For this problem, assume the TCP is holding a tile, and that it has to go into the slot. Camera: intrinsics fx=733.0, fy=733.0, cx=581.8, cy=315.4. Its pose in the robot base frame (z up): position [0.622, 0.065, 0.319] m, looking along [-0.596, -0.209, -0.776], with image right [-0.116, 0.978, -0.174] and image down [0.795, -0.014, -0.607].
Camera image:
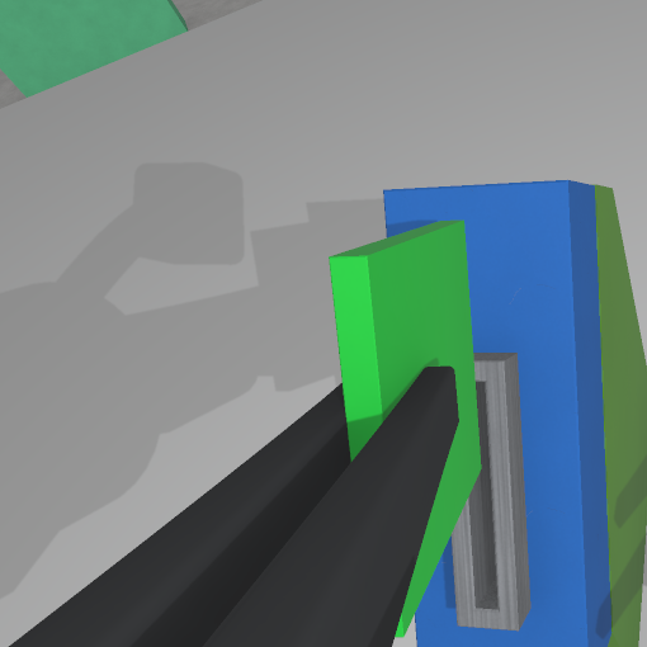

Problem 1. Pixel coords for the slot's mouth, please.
(479, 498)

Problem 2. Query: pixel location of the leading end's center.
(461, 348)

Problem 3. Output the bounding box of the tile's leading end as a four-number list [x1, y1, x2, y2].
[440, 219, 481, 468]

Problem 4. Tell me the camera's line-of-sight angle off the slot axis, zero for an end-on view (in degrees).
29 deg

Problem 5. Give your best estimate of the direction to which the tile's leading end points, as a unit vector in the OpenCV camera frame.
[0.05, -0.21, 0.98]

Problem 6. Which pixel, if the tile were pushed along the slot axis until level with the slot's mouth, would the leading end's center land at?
(477, 341)

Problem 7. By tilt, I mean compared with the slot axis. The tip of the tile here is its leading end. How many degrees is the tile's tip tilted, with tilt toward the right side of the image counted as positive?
-9°

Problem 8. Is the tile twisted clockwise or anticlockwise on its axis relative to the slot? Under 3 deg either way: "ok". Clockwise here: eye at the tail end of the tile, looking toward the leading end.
ok

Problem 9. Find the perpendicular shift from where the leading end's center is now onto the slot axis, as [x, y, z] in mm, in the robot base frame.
[29.5, -2.2, -29.4]

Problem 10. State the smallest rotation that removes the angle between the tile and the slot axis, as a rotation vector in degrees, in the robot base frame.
[6, -5, -6]

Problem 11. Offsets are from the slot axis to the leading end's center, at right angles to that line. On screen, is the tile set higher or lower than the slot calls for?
higher

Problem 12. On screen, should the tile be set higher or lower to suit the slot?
lower

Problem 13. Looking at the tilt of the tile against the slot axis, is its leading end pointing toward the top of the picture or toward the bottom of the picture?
Up

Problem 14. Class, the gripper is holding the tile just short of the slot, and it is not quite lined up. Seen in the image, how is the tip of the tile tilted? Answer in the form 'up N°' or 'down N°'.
up 4°

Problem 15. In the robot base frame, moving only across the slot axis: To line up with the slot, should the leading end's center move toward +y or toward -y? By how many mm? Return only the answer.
-y, 2 mm
